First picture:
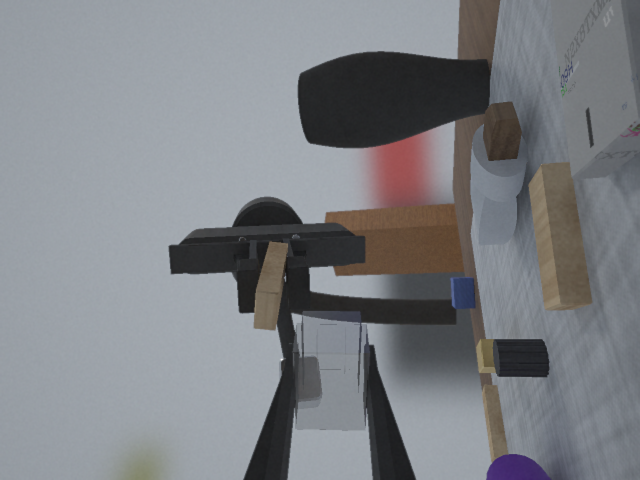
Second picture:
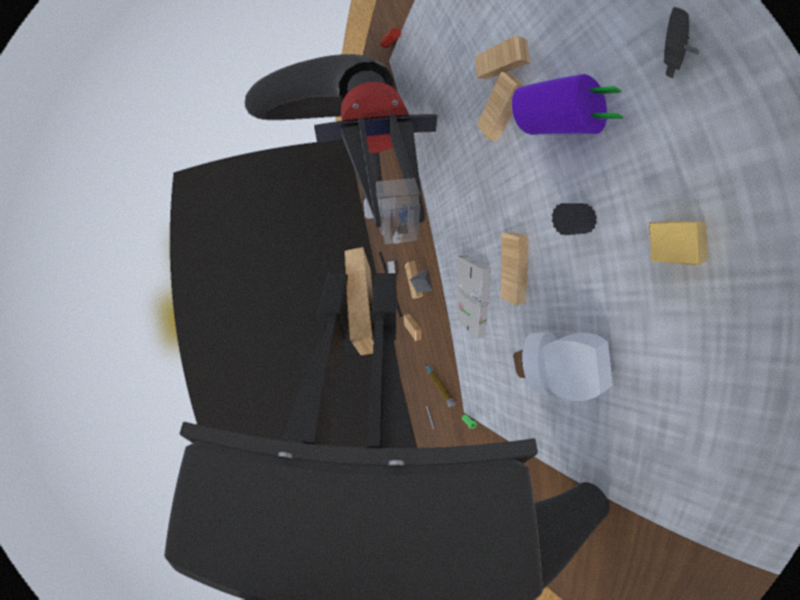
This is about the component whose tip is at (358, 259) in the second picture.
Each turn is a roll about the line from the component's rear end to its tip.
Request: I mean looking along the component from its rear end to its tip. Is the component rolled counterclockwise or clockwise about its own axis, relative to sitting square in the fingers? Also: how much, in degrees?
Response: counterclockwise, 6°
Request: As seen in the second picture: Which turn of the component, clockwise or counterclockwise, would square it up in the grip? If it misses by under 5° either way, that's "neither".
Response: clockwise
